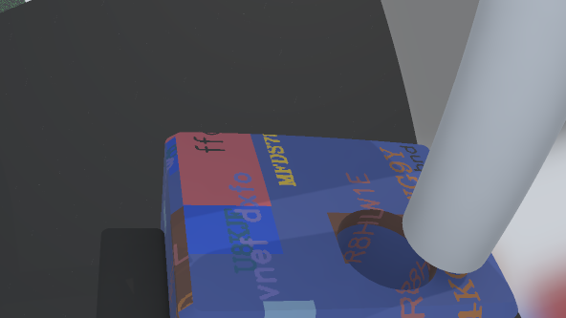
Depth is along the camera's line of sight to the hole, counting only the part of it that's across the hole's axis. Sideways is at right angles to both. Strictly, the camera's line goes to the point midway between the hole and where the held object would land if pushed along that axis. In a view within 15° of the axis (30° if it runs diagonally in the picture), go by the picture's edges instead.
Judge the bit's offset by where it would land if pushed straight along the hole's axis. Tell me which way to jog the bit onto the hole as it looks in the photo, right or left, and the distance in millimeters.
Left, 6 millimeters
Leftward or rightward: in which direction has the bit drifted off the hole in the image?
Rightward
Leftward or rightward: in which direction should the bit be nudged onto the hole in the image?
Leftward
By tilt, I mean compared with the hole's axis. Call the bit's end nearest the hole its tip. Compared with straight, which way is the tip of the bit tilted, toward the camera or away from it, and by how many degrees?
Away from the camera, 5°
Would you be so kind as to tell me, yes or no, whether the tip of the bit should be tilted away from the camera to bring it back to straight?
No
